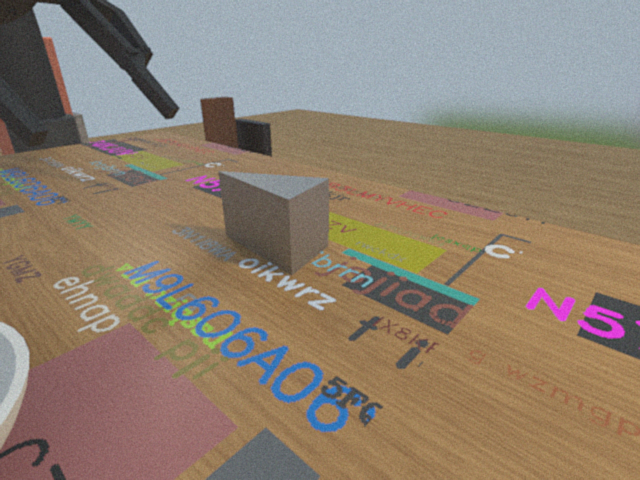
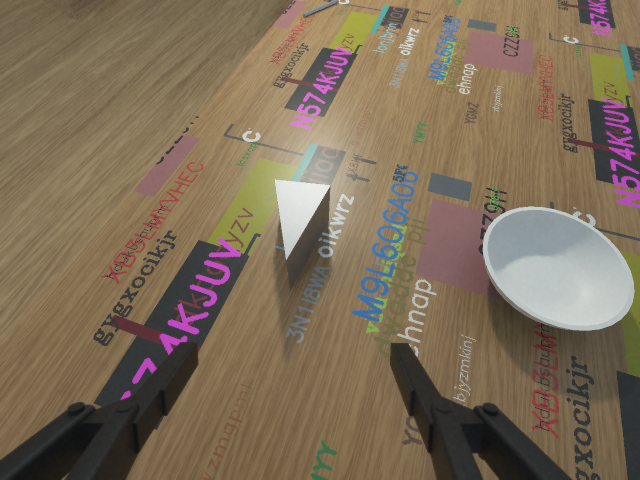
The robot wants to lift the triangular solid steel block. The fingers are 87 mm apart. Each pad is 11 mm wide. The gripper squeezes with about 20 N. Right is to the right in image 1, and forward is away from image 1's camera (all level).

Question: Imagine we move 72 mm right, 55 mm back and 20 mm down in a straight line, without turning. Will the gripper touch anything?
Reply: No
